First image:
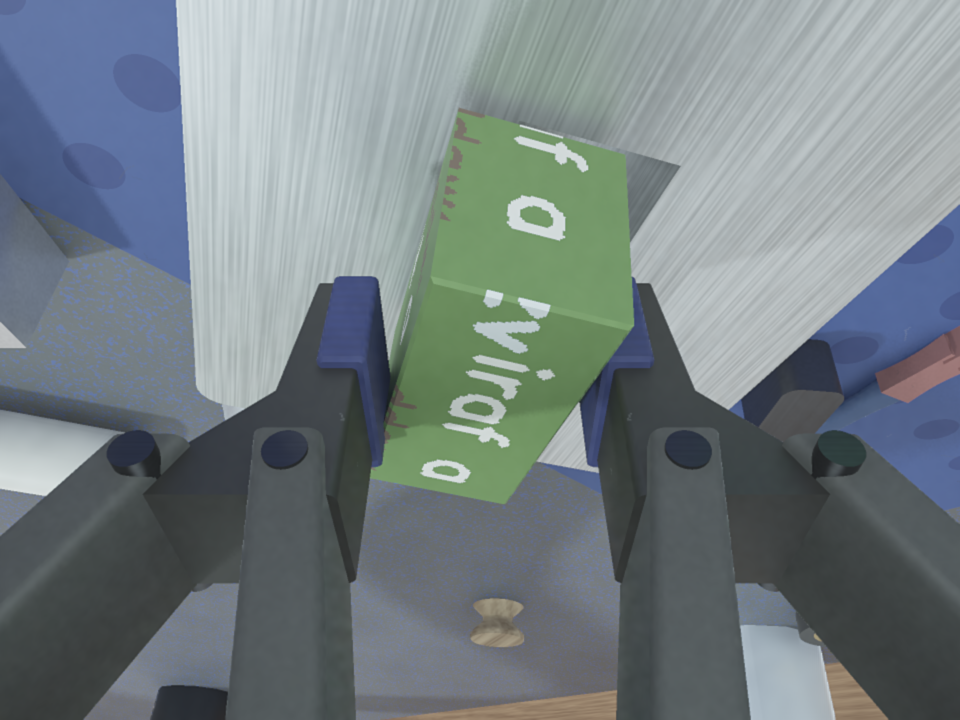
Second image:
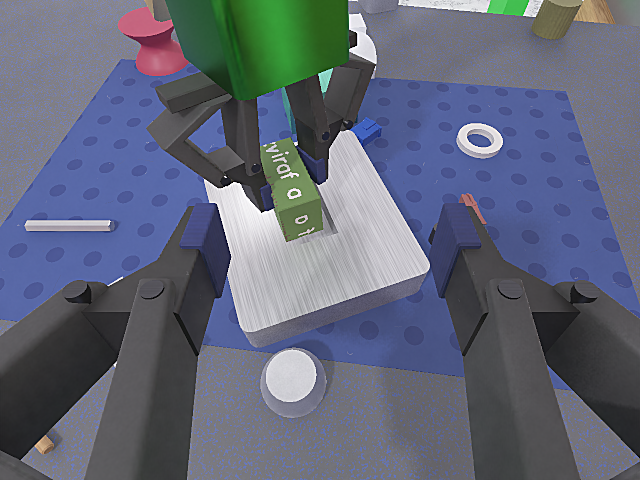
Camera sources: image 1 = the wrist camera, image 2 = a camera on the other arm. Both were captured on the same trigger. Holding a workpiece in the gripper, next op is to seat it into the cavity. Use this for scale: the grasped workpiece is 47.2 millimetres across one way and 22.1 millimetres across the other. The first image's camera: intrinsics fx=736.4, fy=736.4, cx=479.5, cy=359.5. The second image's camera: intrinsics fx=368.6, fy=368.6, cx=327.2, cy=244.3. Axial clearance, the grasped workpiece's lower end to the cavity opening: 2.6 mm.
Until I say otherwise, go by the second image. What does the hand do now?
Tilt the workpiece's back end 2° right, pivoting on its leading end. Move the workpiece 8 mm right. Then guide it straight in.
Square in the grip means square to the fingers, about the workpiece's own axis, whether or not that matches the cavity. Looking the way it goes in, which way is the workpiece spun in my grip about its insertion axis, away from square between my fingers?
Clockwise
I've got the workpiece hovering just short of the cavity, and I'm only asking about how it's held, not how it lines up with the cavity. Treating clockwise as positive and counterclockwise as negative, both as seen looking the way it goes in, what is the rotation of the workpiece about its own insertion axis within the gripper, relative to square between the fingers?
15°
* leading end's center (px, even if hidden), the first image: (492,253)
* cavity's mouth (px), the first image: (539,261)
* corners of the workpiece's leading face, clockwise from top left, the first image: (461,109), (620,154), (514,354), (398,327)
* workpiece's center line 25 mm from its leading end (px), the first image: (478,390)
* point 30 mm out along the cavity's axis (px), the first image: (538,426)
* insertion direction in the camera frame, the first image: [0.05, -0.82, 0.57]
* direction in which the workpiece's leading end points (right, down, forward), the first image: [0.08, -0.81, 0.59]
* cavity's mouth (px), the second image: (306,206)
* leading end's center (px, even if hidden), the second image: (291,205)
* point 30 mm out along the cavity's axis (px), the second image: (303,172)
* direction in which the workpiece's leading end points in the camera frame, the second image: [0.04, 0.52, 0.85]
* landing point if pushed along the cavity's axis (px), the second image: (292,208)
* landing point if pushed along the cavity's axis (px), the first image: (493,241)
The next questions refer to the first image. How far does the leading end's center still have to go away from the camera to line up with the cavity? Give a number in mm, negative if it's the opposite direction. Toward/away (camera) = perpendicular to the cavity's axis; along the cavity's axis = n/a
4
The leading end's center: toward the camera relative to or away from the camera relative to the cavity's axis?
toward
